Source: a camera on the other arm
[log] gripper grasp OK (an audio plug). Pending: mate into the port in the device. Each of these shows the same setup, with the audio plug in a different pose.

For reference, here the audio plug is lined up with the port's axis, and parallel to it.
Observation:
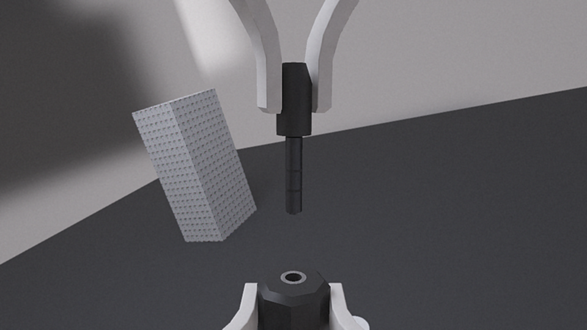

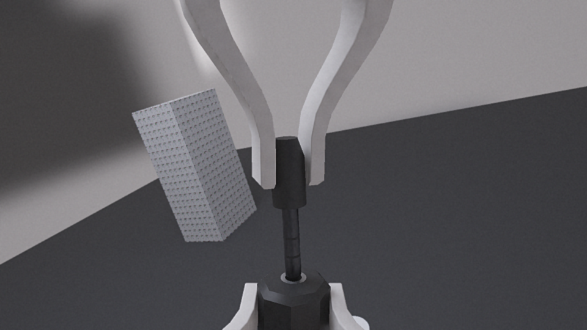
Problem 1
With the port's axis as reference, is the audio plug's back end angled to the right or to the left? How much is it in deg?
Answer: left, 3.0°

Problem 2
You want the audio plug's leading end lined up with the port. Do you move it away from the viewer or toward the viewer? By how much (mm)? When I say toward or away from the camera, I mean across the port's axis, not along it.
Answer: 0 mm

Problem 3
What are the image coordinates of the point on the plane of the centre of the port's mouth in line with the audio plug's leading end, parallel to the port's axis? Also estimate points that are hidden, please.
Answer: (293, 277)
